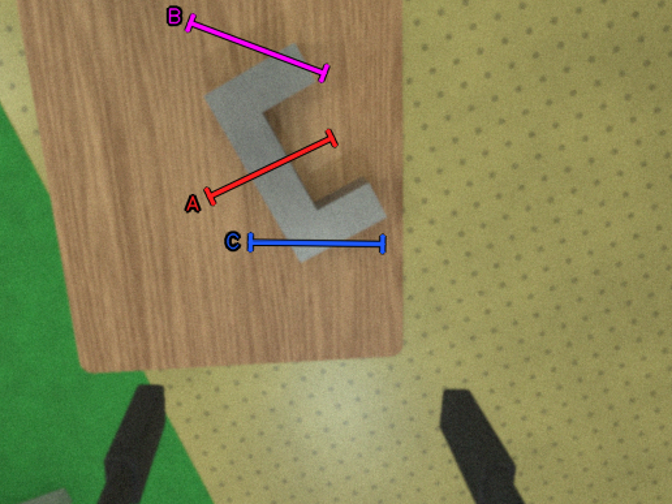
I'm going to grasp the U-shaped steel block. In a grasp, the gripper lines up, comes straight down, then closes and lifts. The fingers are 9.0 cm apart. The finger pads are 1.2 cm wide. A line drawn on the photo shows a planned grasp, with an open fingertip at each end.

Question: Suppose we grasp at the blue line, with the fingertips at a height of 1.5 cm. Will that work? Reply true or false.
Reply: false
